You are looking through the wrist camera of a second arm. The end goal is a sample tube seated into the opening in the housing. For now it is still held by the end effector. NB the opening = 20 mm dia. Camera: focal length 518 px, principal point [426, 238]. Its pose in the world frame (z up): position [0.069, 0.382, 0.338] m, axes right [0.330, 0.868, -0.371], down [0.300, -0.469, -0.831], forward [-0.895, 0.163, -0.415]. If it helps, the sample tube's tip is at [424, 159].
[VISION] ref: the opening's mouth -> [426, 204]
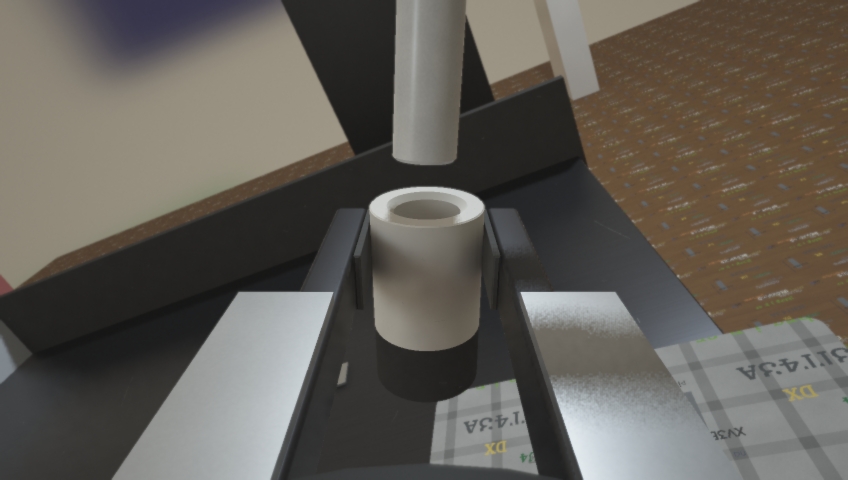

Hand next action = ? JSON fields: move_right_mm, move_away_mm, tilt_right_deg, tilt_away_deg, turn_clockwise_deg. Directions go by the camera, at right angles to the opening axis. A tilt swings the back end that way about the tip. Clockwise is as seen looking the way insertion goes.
{"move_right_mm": 0.8, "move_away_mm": -8.7, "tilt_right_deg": -3, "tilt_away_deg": -5, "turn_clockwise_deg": 0}
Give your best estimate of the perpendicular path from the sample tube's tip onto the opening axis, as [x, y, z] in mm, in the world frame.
[8.4, -2.3, 0.1]
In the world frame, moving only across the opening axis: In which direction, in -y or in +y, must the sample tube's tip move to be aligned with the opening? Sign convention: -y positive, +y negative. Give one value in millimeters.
2.3
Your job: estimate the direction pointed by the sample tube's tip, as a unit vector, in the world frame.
[-0.02, -0.43, -0.90]
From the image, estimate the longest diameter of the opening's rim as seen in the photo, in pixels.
67 px
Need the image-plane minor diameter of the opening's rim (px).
23 px
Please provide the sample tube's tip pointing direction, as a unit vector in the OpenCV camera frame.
[-0.05, 0.95, 0.32]
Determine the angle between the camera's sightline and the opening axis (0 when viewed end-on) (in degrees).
70°
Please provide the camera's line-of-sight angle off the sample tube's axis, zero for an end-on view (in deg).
80°
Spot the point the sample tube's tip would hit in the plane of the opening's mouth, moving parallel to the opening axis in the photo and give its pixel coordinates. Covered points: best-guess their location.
[424, 194]
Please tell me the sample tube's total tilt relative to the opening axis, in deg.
6°
